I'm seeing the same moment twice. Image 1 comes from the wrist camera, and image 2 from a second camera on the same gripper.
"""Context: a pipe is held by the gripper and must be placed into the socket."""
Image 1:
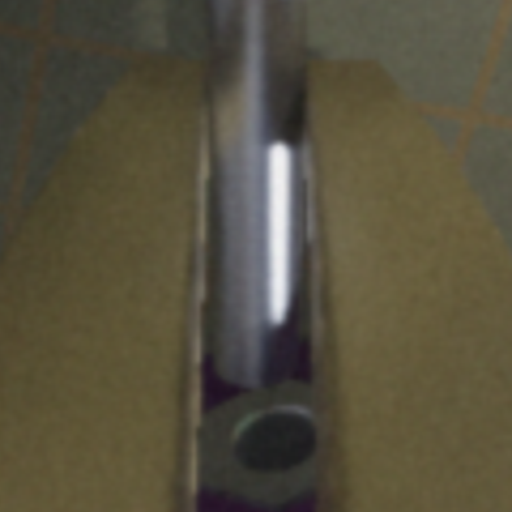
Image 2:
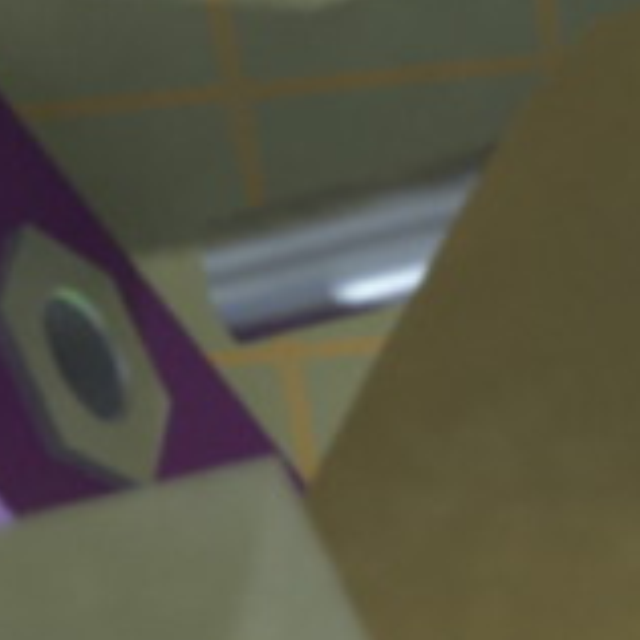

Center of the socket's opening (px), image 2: (88, 356)
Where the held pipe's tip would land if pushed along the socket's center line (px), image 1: (276, 433)
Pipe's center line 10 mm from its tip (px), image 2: (394, 238)
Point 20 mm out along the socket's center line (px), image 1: (231, 271)
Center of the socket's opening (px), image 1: (276, 437)
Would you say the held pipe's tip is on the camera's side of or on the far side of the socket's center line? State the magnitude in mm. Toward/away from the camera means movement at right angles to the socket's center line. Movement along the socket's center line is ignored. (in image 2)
0.6 mm to the far side
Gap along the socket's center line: 9.5 mm
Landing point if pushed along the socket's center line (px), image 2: (90, 349)
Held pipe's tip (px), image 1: (256, 358)
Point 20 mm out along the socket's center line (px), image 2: (386, 208)
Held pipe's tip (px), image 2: (229, 280)
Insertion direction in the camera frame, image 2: [-0.88, 0.43, 0.20]
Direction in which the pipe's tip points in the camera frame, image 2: [-0.96, 0.25, 0.15]
